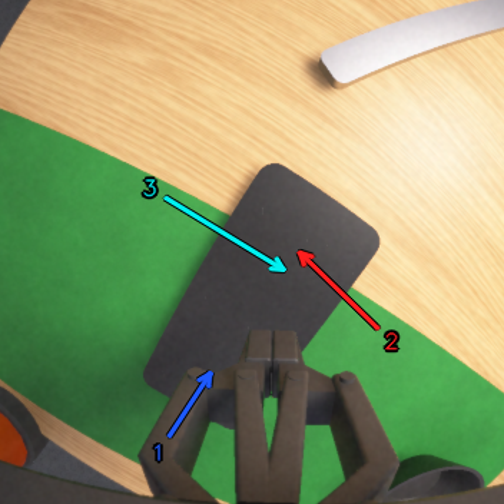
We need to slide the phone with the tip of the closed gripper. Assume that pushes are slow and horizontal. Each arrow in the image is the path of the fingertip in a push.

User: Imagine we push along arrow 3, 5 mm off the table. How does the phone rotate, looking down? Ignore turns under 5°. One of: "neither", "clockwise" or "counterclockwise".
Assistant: clockwise
